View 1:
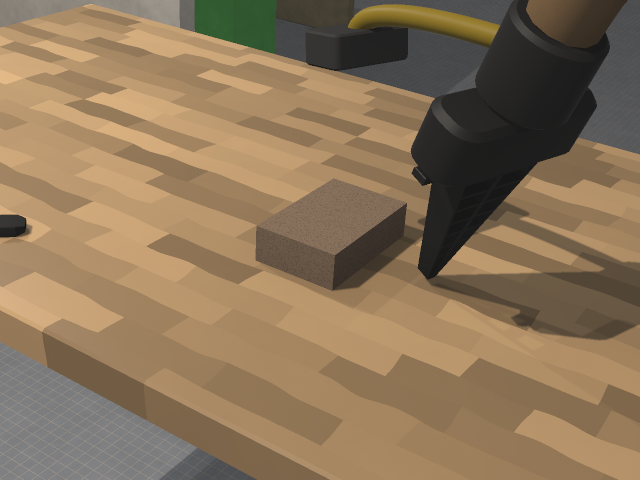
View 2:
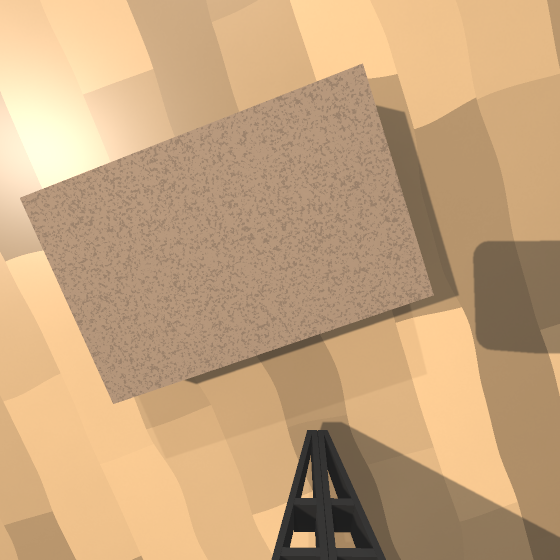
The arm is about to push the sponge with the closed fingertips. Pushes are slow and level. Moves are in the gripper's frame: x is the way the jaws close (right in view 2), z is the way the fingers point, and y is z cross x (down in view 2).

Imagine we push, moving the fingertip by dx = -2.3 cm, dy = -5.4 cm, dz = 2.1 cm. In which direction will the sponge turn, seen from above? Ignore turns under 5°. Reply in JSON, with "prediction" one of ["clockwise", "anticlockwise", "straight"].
{"prediction": "straight"}
